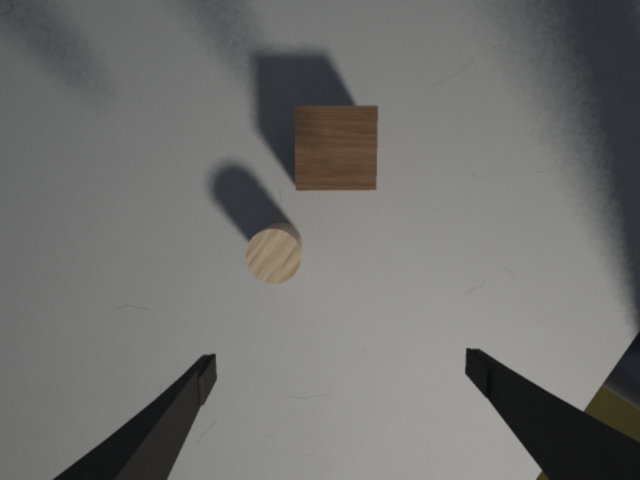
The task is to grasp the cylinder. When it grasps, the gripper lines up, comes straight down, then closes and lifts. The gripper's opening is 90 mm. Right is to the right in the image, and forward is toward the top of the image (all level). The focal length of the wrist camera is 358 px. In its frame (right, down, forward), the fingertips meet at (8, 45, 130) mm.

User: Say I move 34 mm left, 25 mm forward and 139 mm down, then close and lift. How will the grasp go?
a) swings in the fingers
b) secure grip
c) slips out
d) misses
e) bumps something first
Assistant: b
